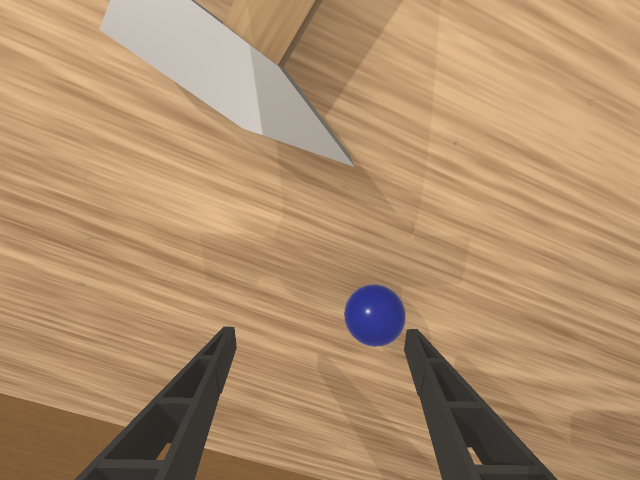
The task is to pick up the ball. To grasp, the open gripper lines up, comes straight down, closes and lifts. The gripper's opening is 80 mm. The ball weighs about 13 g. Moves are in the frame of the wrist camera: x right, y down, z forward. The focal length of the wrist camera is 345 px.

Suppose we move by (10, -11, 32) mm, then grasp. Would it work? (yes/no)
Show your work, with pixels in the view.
Open fingertips: (268, 302) and (409, 304)
Their height above the table: 14 mm
Way in: clear.
The fingers overlap it by 21 mm from their tips.
Width at the pads: 33 mm
Once gripped, the pads press on it head-on.
Weight: about 13 g
Center of mass: (374, 315), 5 mm horizontally from the middle of where it's gripped
The pads can hold that.
Answer: yes

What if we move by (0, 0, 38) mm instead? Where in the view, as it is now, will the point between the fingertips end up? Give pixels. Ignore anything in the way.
(319, 319)

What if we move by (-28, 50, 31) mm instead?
(271, 412)

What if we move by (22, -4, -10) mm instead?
(370, 336)

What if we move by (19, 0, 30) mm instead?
(355, 323)
